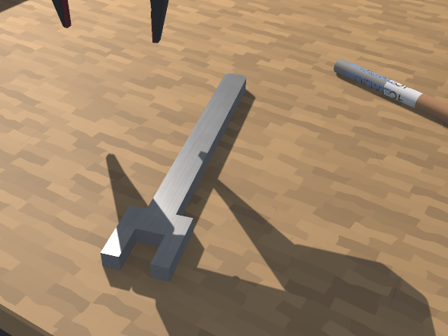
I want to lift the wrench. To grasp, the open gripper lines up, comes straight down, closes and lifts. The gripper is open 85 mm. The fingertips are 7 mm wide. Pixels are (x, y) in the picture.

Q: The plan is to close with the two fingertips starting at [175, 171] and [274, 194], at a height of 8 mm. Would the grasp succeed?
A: No
